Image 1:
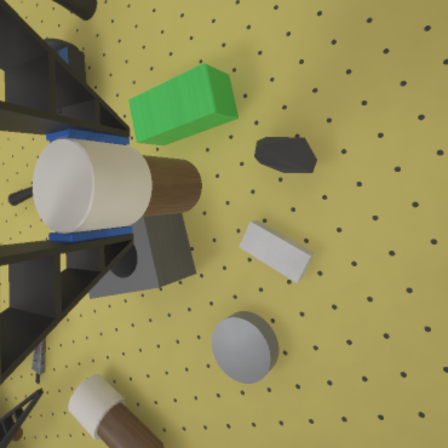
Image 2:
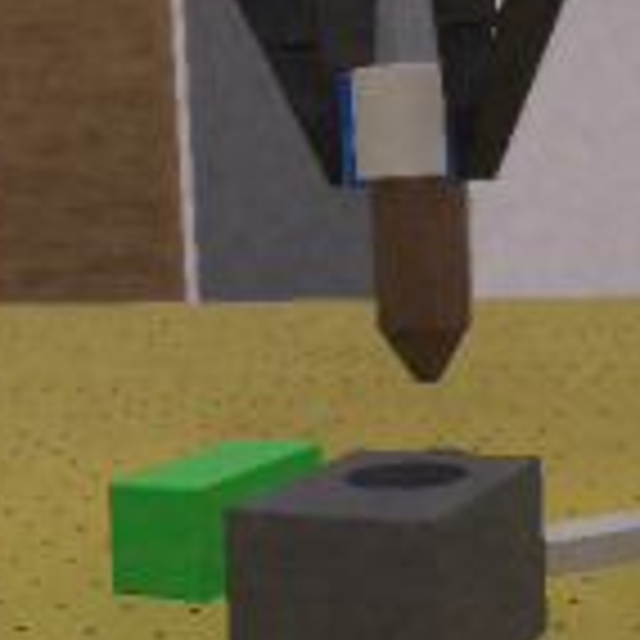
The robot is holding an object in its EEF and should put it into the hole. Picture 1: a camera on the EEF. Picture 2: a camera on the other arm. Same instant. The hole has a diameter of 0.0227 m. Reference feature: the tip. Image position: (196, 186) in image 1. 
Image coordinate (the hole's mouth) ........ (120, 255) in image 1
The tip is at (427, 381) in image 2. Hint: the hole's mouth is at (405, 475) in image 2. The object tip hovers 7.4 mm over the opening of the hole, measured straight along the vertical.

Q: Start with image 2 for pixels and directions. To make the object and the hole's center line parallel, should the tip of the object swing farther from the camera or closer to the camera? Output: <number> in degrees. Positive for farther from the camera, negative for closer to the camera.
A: 1

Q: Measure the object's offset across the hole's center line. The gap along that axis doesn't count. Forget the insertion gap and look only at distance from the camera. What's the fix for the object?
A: Move it toward the camera.

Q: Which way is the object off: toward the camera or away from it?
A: Away from the camera, 61.9 mm.
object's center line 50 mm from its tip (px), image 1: (111, 185)
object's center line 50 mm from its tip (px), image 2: (414, 156)
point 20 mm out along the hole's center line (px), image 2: (400, 365)
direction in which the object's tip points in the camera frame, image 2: [0.05, 1.00, 0.04]
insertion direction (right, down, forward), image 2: [0.04, 1.00, 0.06]
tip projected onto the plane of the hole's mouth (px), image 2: (429, 414)
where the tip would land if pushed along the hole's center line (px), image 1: (205, 185)
